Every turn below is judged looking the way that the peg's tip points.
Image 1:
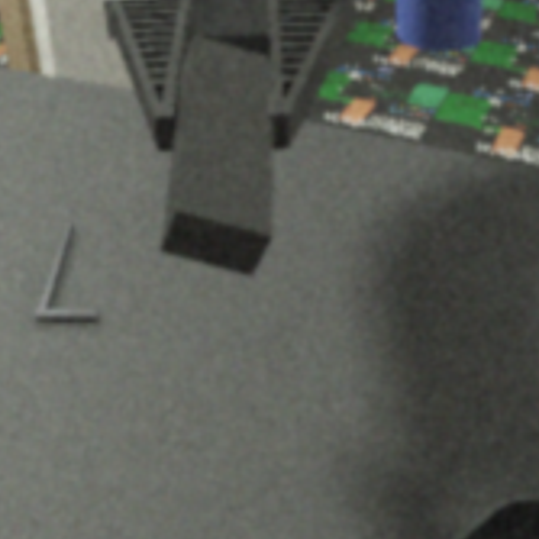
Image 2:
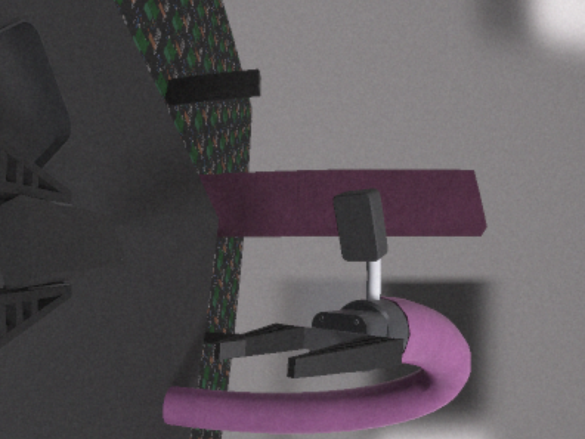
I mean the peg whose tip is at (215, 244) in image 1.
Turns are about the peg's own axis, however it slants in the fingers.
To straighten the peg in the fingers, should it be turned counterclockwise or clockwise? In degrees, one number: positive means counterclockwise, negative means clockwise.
-21
